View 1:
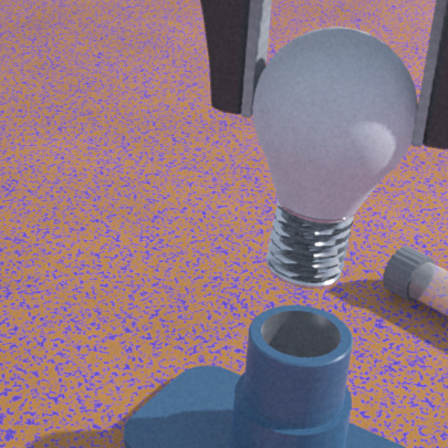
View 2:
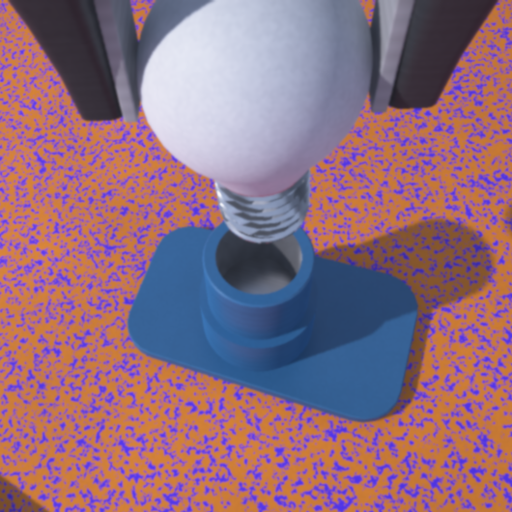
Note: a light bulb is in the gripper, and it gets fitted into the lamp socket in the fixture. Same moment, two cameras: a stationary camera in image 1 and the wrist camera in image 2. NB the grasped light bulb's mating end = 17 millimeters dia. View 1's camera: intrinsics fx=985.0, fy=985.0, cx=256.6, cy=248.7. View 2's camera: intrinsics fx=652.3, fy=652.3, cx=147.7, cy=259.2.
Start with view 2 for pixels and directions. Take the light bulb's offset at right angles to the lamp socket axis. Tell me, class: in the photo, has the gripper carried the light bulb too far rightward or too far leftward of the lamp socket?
It has carried it too far rightward.
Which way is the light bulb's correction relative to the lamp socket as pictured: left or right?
Left
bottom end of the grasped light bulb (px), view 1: x=303, y=269
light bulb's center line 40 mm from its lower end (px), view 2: x=249, y=52
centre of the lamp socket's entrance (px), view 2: x=258, y=255
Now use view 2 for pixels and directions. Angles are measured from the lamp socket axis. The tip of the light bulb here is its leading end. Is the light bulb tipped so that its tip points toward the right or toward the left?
Its tip points toward the right.
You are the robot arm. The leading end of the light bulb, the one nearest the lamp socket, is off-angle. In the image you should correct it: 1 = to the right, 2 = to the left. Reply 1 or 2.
2
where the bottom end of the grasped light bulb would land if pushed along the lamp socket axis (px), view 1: x=295, y=334
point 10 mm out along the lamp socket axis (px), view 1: x=305, y=296
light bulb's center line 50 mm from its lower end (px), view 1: x=347, y=47
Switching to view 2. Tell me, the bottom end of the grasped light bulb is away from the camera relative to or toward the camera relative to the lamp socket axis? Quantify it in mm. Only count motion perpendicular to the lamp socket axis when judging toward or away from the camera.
away, 1.0 mm
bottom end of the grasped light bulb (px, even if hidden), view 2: x=264, y=206
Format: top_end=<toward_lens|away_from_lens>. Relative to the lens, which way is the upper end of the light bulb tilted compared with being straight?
top_end=toward_lens
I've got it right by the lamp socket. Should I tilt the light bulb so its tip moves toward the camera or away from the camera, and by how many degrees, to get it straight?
Tip toward the camera, 2°
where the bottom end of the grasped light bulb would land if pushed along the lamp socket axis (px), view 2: x=263, y=252
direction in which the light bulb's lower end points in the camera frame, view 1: [-0.15, 0.86, 0.49]
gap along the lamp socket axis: 17.5 mm
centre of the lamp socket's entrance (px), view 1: x=301, y=333
